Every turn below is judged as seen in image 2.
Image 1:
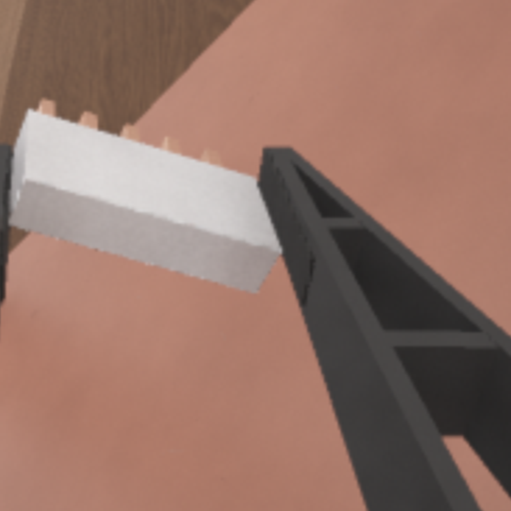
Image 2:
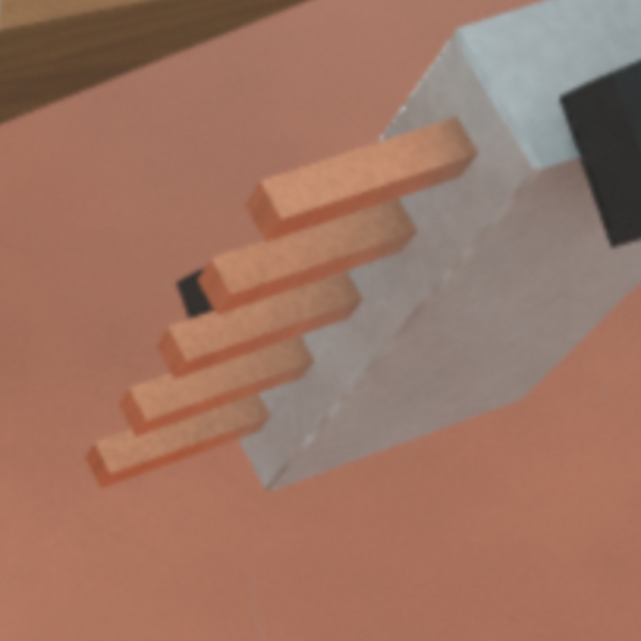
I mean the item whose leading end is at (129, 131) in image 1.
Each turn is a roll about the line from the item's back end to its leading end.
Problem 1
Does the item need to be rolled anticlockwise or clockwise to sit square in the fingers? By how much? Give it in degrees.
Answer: 18 degrees clockwise

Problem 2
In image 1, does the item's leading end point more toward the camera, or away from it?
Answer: Away
